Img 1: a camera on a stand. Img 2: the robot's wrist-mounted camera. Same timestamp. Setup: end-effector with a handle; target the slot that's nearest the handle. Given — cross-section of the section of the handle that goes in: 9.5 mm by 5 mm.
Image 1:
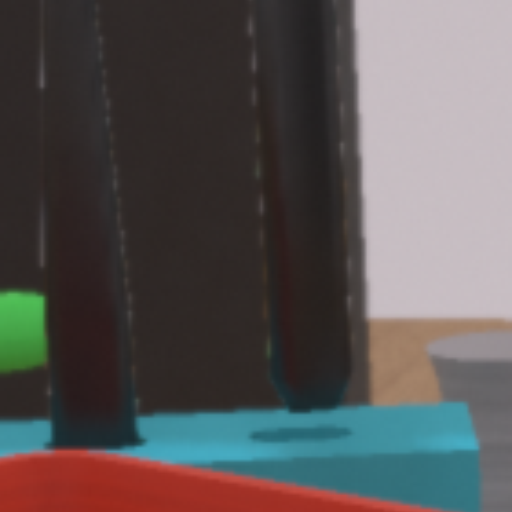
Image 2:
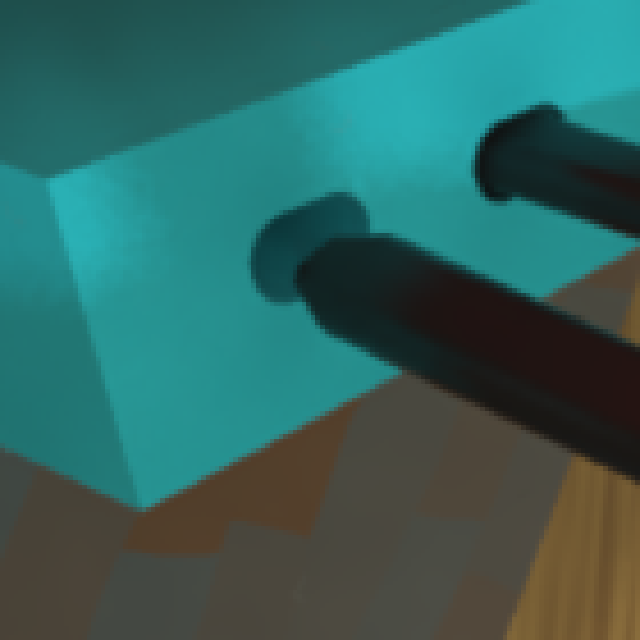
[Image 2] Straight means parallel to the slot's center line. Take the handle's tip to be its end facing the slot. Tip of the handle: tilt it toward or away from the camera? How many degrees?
Away, 2.7°
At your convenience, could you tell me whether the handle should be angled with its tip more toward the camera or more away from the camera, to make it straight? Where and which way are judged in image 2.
Away
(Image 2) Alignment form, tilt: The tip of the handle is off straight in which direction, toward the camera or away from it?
The tip is off straight by 2.7° toward the camera.
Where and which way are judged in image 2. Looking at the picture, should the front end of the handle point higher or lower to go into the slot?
lower
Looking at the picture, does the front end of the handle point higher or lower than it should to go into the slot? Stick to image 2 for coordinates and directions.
higher
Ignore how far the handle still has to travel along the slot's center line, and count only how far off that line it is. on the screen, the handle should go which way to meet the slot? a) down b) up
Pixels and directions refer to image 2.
b
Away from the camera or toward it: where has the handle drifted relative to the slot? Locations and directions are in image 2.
Toward it
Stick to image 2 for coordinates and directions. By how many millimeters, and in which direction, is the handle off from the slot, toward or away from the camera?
1.1 mm toward the camera
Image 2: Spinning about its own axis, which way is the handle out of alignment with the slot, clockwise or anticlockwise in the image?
It's out anticlockwise.
